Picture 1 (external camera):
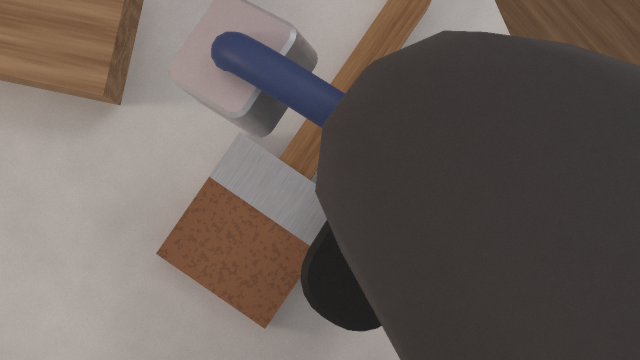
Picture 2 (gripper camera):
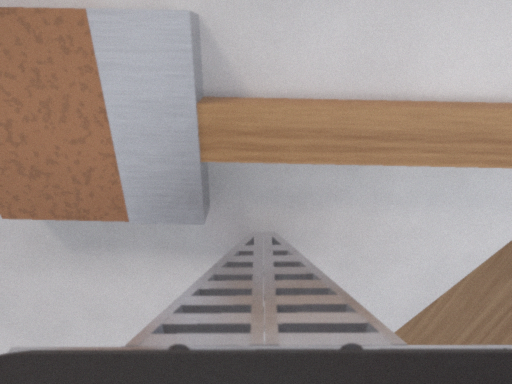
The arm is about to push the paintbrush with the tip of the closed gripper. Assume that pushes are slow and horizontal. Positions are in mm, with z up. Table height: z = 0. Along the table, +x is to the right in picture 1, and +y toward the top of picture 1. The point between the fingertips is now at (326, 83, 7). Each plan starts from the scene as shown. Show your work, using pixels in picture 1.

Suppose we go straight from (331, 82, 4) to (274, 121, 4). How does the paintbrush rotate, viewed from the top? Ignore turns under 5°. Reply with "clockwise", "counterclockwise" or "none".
Center of mass: (289, 177)
Path: (406, 190) to (290, 111)
Looking along the push, its line passes 27 mm right of the center of mass.
Pushing on the right turns it counterclockwise.
Answer: counterclockwise

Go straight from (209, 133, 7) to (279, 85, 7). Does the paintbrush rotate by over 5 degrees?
Center of mass: (289, 177)
Path: (157, 86) to (300, 184)
The line of the push goes through the center of mass.
That leaves almost no lever to turn it.
Answer: No

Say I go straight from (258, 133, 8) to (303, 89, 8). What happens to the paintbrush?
Center of mass: (289, 177)
Path: (257, 86) to (350, 176)
Looking along the push, its line passes 21 mm left of the center of mass.
Pushing on the left turns it clockwise.
Answer: It slides, and turns clockwise by about 30° (seen from above).

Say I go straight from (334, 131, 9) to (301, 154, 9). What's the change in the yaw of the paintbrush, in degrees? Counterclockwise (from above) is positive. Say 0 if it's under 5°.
Center of mass: (289, 177)
Path: (413, 90) to (344, 44)
Looking along the push, its line passes 69 mm right of the center of mass.
Pushing on the right turns it counterclockwise.
Answer: 18

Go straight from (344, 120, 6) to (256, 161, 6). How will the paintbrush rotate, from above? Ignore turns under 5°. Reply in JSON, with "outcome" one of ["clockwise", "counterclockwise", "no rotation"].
Center of mass: (289, 177)
Path: (432, 114) to (254, 31)
Looking along the push, its line passes 58 mm right of the center of mass.
Pushing on the right turns it counterclockwise.
Answer: {"outcome": "counterclockwise"}
